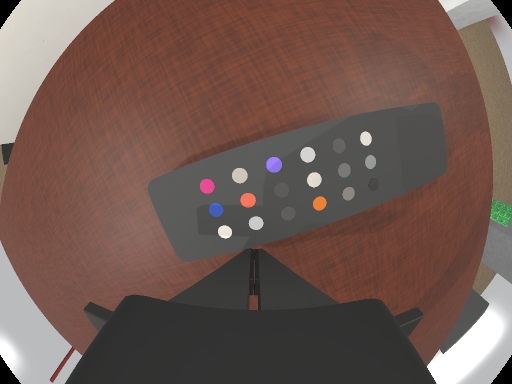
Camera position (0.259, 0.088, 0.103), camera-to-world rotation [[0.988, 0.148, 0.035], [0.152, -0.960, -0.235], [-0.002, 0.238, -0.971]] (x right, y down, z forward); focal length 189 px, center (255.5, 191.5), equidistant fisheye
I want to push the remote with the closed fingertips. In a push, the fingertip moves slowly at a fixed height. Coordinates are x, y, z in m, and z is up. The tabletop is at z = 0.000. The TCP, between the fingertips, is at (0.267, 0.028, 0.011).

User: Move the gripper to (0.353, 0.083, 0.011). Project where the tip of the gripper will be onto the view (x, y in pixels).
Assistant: (402, 187)

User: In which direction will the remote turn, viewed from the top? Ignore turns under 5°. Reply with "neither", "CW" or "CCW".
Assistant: neither

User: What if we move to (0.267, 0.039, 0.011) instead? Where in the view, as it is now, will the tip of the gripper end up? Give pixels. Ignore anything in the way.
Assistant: (257, 240)
